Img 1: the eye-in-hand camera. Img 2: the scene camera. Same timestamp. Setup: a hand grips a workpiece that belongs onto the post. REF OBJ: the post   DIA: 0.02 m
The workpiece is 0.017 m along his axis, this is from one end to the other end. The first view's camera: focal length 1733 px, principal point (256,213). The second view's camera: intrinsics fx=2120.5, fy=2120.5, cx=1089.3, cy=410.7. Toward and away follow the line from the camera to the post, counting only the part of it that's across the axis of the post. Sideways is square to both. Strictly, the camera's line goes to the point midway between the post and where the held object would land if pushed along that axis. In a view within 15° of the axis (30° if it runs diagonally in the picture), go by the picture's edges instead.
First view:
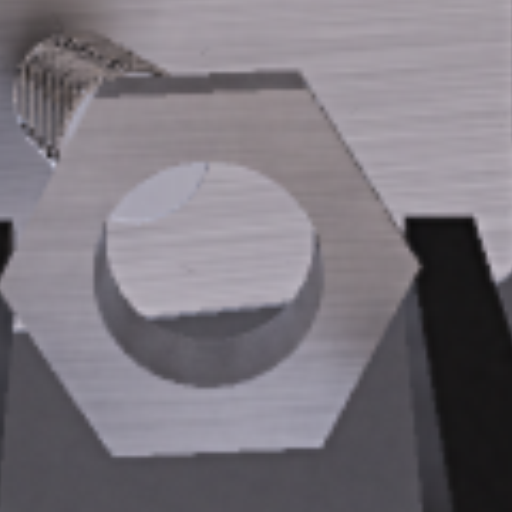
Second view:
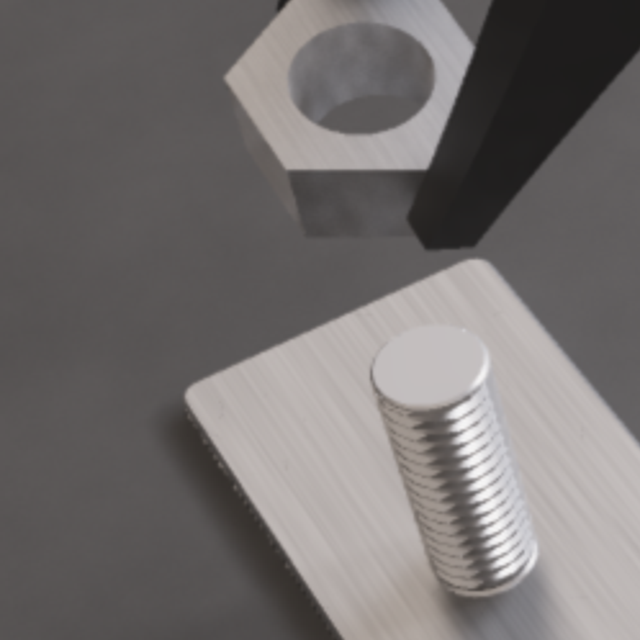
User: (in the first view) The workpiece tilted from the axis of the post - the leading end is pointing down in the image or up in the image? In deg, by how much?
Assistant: down, 1°

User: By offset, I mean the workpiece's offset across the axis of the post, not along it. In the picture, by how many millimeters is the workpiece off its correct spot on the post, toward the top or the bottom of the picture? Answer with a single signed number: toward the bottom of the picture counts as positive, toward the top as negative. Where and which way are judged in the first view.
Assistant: +1.3 mm

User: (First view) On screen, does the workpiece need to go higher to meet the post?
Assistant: Yes
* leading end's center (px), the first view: (209,238)
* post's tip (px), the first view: (137,147)
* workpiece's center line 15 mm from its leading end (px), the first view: (208,271)
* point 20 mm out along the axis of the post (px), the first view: (169,174)
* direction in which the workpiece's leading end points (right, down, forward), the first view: [-0.02, -0.18, 0.98]
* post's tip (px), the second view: (428,364)
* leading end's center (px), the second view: (377,148)
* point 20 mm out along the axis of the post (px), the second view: (404,280)
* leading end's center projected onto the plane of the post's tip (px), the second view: (440,367)
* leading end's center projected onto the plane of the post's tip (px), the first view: (124,158)
